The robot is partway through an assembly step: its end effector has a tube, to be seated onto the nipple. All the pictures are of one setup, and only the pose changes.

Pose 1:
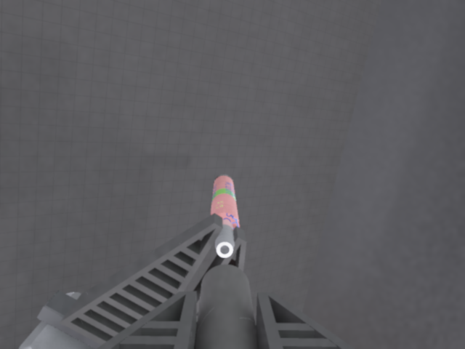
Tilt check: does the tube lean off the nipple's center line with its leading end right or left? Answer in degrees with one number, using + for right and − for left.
0
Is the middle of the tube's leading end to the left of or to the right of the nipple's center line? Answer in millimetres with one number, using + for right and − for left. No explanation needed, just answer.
0.0
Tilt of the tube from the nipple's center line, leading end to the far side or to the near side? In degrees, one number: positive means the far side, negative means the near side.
0
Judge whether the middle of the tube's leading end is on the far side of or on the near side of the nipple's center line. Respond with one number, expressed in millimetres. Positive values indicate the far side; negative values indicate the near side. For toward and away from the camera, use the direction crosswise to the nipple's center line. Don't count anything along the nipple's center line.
0.0
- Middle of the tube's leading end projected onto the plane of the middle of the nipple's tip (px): (224, 249)

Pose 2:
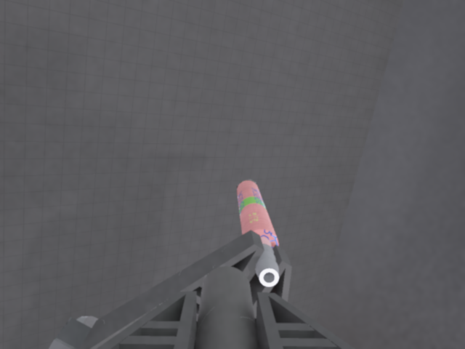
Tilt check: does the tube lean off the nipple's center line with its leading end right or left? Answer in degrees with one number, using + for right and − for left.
0
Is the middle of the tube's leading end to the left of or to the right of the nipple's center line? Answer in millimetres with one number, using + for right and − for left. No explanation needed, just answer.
-12.1
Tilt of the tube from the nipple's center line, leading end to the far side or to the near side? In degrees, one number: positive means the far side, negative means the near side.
2
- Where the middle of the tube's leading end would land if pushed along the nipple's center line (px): (226, 278)

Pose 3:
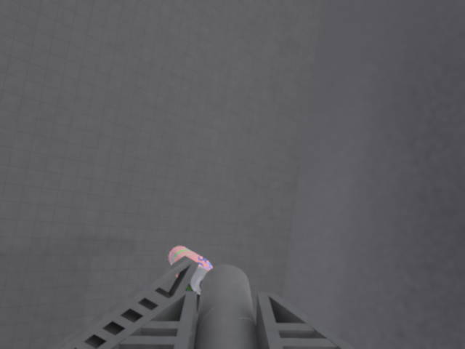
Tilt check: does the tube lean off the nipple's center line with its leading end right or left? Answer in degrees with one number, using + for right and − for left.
10
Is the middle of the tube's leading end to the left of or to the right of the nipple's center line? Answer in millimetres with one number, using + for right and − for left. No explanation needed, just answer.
5.0
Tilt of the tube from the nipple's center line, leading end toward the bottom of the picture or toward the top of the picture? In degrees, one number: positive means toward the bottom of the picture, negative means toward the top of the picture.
-18
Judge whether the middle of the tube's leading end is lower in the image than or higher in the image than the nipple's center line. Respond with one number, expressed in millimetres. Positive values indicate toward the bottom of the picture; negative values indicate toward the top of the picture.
0.2
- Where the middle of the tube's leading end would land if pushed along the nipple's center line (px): (223, 285)

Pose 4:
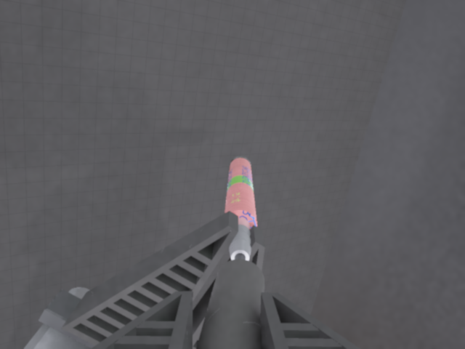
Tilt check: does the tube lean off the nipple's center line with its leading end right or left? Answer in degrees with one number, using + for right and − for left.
5
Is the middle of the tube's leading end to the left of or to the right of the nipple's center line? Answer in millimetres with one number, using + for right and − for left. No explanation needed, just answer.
0.1
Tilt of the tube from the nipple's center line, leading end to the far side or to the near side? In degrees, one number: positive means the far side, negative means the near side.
0
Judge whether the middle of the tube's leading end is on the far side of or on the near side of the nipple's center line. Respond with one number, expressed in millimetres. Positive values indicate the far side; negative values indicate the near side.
0.0
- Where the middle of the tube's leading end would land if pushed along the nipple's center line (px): (240, 258)
